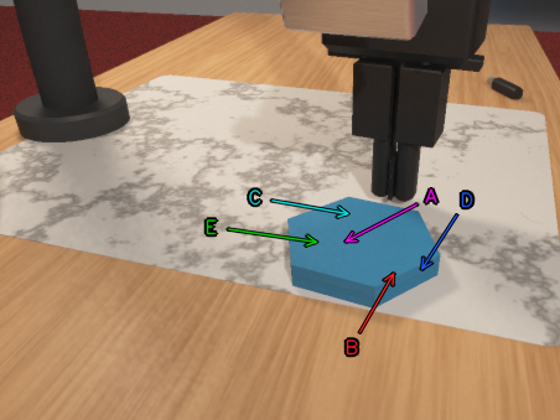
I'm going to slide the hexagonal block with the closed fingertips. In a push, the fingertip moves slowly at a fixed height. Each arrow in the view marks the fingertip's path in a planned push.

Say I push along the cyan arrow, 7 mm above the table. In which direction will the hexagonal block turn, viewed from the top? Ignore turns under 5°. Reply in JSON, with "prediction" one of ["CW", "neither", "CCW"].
{"prediction": "CW"}
